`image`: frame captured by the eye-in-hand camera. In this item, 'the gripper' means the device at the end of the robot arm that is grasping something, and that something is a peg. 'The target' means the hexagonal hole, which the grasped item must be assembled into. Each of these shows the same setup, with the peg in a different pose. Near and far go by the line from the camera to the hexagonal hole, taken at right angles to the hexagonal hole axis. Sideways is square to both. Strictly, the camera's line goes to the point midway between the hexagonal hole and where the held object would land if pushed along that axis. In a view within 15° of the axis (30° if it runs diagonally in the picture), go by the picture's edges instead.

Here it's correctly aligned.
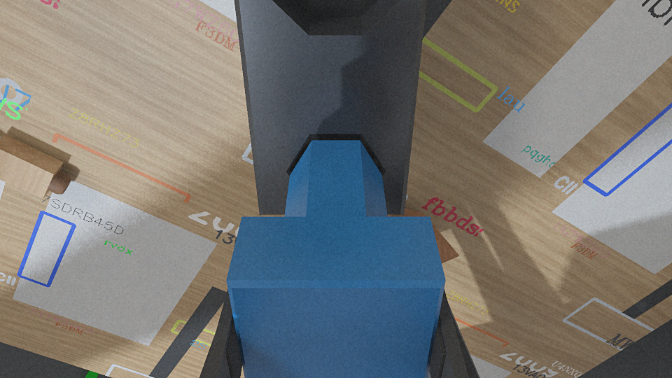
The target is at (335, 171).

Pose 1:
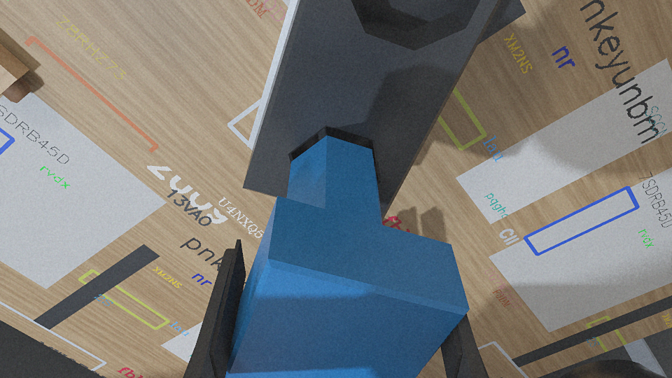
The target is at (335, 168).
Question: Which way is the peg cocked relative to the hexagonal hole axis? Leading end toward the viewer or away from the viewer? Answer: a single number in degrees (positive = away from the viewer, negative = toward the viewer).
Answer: 0

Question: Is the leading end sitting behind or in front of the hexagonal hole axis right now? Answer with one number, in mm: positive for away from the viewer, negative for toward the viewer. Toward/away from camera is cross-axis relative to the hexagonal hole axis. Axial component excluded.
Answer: 0.0
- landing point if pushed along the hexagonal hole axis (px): (335, 168)
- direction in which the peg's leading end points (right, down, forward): [0.00, -0.59, 0.81]
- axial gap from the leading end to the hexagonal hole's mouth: 2.7 mm

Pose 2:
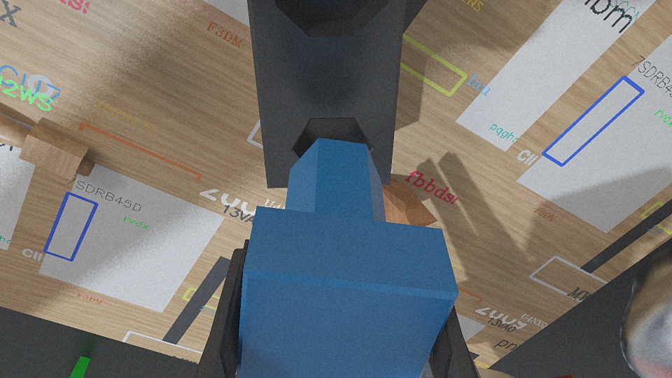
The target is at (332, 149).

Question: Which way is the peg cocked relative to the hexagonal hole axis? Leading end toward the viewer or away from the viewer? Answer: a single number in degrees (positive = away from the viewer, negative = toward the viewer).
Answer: +2

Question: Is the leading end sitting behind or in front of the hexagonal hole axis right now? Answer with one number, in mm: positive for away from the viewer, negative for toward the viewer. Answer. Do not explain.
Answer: -11.1
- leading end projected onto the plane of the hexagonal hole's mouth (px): (332, 124)
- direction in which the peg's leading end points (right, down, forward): [0.00, -0.59, 0.81]
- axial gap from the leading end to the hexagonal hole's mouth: 30.2 mm

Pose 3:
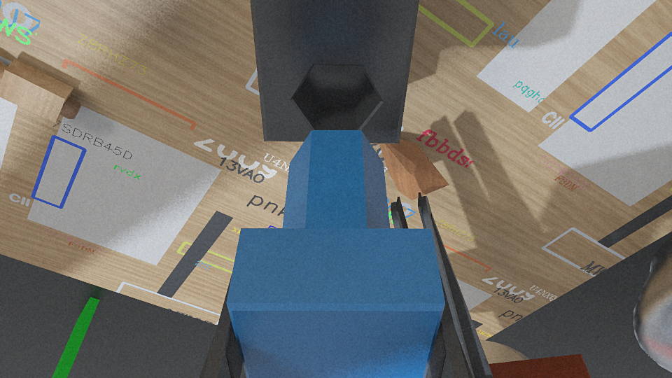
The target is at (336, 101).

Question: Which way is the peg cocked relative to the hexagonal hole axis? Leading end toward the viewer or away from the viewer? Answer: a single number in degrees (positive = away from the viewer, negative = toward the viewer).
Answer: 0

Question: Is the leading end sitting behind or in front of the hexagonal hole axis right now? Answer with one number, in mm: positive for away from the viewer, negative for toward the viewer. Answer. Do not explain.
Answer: +6.0
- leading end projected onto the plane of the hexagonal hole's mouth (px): (336, 115)
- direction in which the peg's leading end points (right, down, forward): [0.00, -0.69, 0.73]
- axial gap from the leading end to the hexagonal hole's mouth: 24.4 mm

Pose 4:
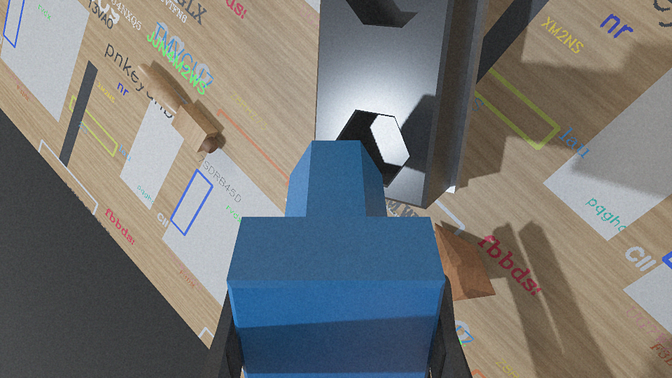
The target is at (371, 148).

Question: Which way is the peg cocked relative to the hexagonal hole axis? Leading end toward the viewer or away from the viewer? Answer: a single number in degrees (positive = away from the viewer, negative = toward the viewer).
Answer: +17

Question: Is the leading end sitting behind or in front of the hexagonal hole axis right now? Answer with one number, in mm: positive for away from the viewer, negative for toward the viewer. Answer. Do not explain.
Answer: -2.8
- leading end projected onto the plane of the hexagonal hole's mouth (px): (379, 150)
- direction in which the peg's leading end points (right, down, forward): [0.00, -0.59, 0.81]
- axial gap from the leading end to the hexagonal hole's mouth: 32.8 mm

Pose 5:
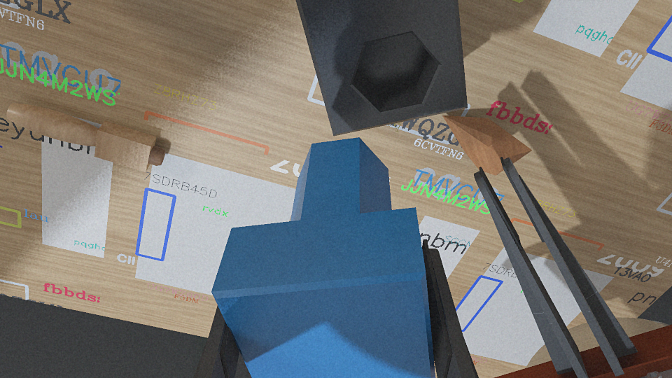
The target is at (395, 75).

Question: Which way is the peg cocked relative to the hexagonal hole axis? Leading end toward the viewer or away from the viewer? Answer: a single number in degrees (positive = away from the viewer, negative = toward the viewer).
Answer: 0

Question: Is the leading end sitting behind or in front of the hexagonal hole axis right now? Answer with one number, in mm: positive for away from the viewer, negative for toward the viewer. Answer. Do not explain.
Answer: +17.3
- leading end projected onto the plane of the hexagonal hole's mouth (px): (341, 127)
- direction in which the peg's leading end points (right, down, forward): [0.04, -0.59, 0.80]
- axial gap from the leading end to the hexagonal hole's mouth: 29.6 mm

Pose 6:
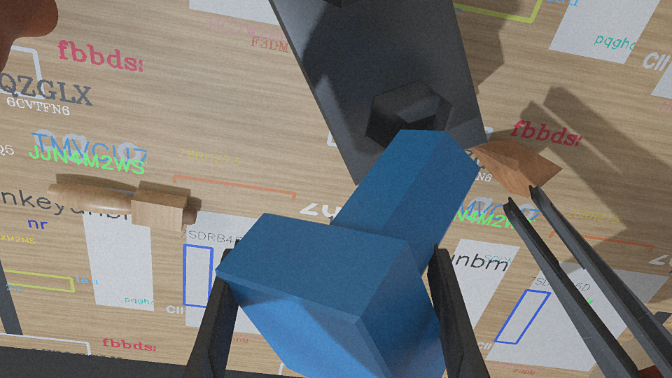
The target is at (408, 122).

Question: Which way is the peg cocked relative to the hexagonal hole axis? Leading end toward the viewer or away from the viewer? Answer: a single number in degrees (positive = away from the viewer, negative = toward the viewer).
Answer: -2
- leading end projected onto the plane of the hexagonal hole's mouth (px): (422, 121)
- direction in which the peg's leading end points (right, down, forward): [0.52, -0.66, 0.54]
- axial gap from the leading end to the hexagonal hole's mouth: 25.0 mm

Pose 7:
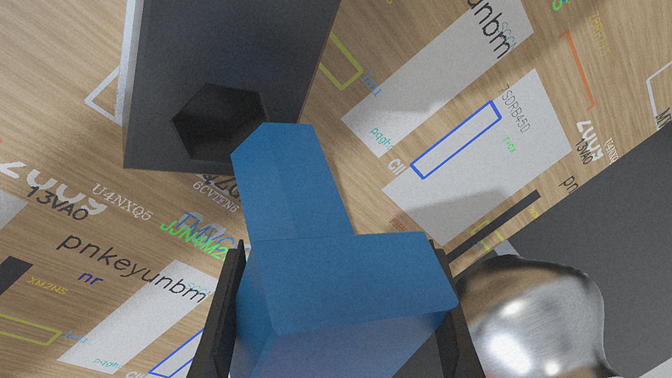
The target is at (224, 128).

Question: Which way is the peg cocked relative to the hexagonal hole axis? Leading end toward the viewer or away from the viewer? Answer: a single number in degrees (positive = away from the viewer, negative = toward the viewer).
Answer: -9

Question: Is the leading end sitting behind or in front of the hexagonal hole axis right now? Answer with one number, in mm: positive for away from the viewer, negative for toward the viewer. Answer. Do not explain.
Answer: +7.8
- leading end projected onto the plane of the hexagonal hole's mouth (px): (270, 135)
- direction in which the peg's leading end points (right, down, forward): [-0.29, -0.74, 0.60]
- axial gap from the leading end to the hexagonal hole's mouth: 9.5 mm
